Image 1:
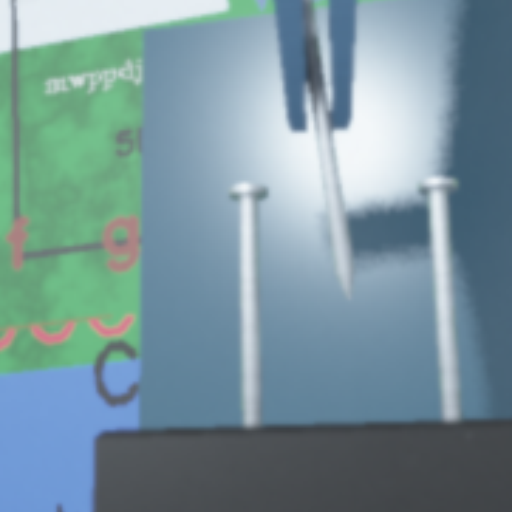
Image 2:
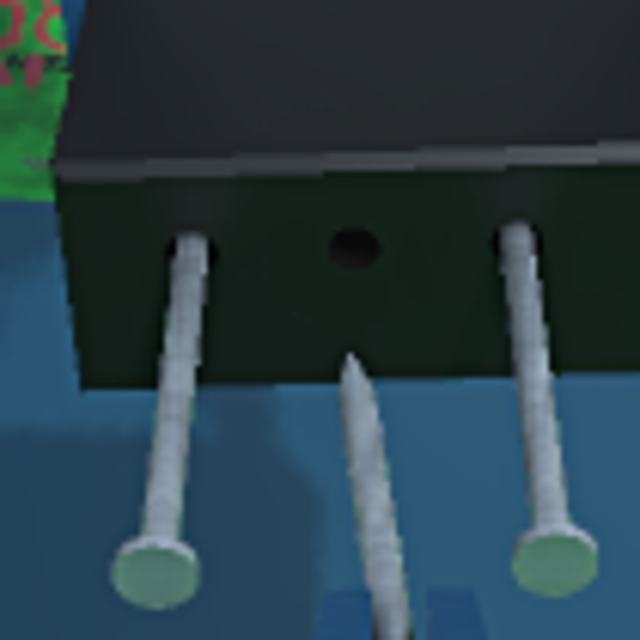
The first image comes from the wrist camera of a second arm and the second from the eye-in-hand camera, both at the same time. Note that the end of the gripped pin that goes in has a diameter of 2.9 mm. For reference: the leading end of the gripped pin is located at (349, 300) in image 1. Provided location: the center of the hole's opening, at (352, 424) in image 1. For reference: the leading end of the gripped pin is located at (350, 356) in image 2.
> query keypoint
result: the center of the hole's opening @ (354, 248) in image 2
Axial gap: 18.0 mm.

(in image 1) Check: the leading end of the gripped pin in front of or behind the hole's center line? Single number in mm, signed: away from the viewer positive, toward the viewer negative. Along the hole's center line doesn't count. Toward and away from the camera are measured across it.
-3.7
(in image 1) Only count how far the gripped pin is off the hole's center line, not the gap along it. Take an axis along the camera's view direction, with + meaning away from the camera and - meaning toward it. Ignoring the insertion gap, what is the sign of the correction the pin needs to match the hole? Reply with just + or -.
+
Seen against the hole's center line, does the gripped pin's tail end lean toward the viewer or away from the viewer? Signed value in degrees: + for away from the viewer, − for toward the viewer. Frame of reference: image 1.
0
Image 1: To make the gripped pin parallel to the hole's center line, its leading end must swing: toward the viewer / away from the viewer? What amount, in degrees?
0 degrees
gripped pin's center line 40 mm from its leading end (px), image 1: (312, 53)
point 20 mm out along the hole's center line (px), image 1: (346, 291)
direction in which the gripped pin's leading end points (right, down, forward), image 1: [0.13, 0.96, -0.23]
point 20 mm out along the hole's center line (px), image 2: (354, 408)
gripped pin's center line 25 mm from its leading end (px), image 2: (388, 603)
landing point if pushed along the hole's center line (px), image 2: (350, 216)
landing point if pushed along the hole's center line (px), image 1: (354, 423)
